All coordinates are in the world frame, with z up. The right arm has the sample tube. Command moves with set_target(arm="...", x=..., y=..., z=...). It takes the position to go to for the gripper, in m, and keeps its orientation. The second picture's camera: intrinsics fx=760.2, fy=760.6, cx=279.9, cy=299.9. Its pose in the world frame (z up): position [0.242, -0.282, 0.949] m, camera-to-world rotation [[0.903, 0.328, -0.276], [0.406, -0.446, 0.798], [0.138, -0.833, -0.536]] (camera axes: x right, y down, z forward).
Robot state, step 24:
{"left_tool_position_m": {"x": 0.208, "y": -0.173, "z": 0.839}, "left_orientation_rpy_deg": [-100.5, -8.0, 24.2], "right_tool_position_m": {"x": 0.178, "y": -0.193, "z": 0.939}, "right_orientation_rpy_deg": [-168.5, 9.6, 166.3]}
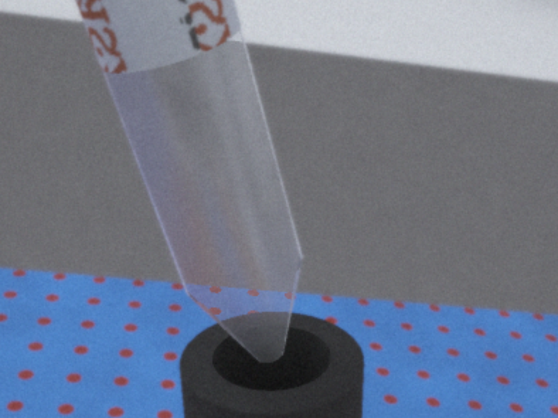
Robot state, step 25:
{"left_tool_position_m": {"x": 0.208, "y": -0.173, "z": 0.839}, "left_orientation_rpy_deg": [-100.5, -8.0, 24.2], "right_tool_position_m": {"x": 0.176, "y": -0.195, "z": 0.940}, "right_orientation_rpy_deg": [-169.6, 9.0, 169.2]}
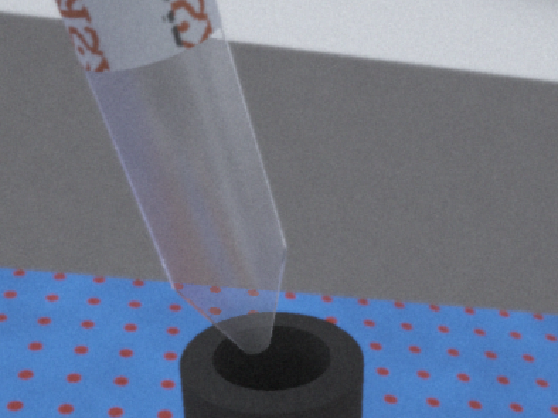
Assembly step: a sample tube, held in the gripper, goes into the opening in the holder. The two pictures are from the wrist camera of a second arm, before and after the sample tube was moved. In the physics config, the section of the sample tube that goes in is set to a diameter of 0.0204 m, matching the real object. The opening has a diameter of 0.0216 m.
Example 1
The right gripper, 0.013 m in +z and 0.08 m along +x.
set_target(arm="right", x=0.256, y=-0.195, z=0.953)
